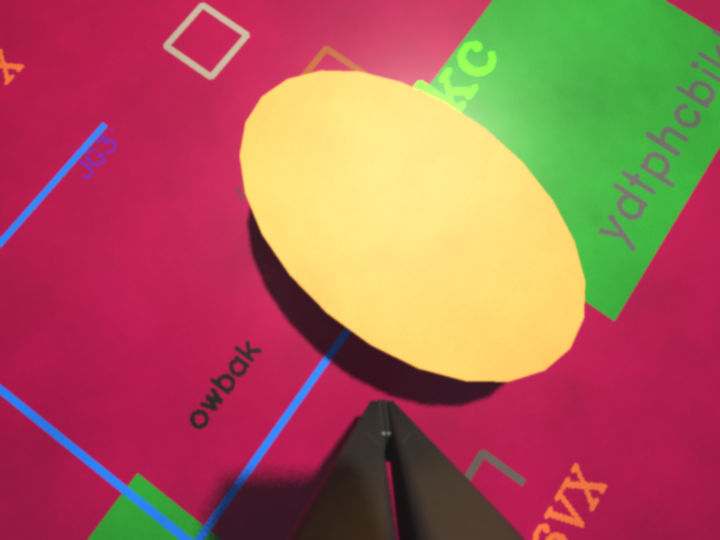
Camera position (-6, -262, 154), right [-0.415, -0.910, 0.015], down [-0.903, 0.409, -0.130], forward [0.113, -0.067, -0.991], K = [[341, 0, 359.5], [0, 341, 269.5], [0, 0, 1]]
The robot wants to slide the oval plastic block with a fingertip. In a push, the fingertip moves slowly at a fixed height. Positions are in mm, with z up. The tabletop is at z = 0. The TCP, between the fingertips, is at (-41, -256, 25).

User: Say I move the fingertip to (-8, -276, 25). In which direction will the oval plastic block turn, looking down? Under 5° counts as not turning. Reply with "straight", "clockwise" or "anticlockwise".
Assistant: straight
